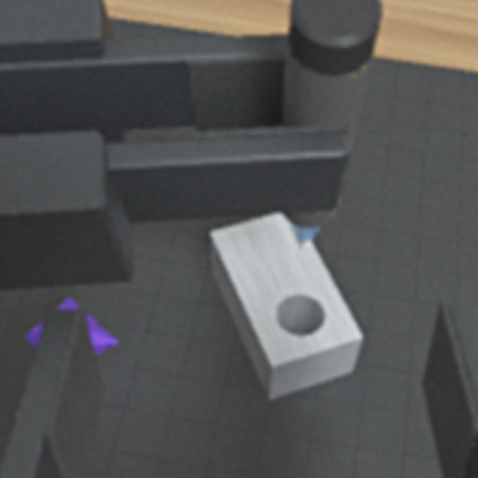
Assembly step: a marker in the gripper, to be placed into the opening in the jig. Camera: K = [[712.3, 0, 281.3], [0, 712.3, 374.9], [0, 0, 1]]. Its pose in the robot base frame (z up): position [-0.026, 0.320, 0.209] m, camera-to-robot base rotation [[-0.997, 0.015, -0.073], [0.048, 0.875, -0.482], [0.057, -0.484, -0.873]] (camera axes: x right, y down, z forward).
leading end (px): [301, 246]
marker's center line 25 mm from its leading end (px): [307, 203]
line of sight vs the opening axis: 34°
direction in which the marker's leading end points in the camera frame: [-0.04, 0.26, 0.96]
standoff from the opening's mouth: 27 mm
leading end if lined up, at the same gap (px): [308, 261]
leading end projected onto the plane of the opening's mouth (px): [294, 300]

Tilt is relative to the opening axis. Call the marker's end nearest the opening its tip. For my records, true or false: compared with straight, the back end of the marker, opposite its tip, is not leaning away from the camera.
True

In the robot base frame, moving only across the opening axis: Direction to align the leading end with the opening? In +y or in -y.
+y

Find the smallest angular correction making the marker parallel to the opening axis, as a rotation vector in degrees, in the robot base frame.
[14, -2, 0]

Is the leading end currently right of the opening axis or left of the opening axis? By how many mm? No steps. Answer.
3 mm left

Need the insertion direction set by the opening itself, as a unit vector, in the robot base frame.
[0.00, 0.00, -1.00]

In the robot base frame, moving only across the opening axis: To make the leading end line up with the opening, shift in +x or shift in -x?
-x

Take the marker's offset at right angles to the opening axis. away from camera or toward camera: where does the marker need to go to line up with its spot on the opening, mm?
toward camera, 5 mm
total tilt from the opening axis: 14°
